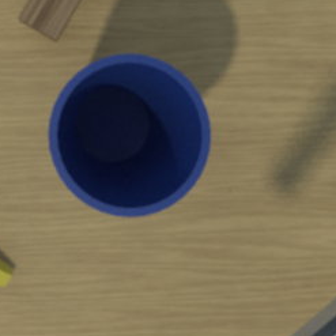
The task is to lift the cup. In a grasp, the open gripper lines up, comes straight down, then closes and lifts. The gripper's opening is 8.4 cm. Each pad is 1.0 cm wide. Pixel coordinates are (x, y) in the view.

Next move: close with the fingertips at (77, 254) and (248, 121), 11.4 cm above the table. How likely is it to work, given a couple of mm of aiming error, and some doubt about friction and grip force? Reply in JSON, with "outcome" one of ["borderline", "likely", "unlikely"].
{"outcome": "unlikely"}
